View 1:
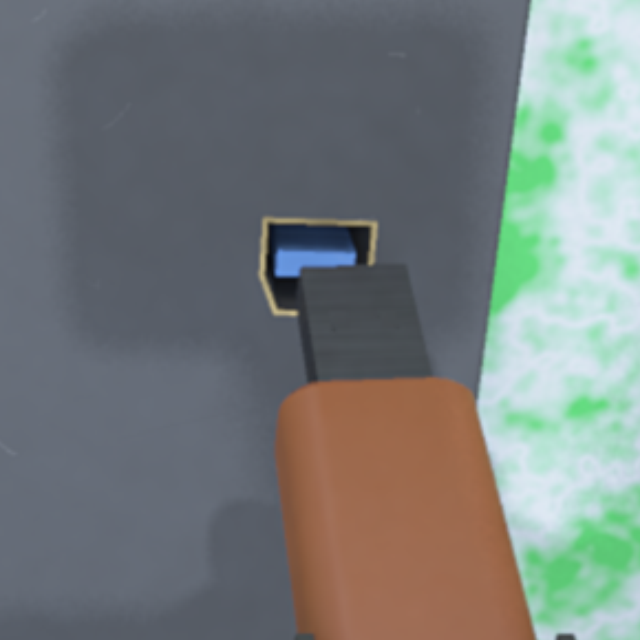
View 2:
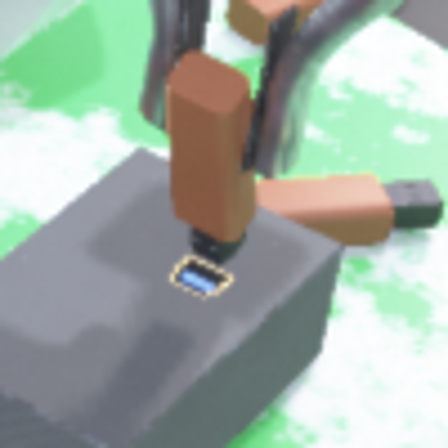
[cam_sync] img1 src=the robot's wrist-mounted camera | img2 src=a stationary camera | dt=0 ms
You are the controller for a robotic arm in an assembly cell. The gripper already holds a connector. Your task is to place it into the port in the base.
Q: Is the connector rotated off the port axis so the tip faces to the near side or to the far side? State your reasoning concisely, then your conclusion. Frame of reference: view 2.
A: If it were straight, the connector would be seen about 53° from end-on
It's seen about 30° from end-on
Its back end leans 53 - 30 = 23° to the near side, so its tip points to the far side
Answer: Far side
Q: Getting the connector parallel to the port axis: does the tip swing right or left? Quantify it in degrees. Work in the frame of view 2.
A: 6° left
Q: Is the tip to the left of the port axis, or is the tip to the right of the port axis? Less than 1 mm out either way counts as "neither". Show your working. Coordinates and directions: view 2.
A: Tip at [216, 245], port at [199, 278]
Gap along the axis ≈ 7.7 mm
Pushed straight in, it lands at [210, 279]
Its miss has a component of 10.8 px right
Scale that way ≈ 5.62 px/mm
Offset = 10.8 / 5.62 = 1.9 mm
Answer: Right
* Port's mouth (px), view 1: [316, 268]
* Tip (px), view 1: [347, 295]
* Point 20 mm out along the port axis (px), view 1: [343, 381]
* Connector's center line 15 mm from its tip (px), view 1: [378, 456]
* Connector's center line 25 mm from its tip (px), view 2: [212, 170]
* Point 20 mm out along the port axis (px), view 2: [214, 188]
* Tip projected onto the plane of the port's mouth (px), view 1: [336, 256]
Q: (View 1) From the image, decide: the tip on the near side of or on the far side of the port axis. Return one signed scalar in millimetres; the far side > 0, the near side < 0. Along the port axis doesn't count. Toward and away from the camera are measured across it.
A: -0.5
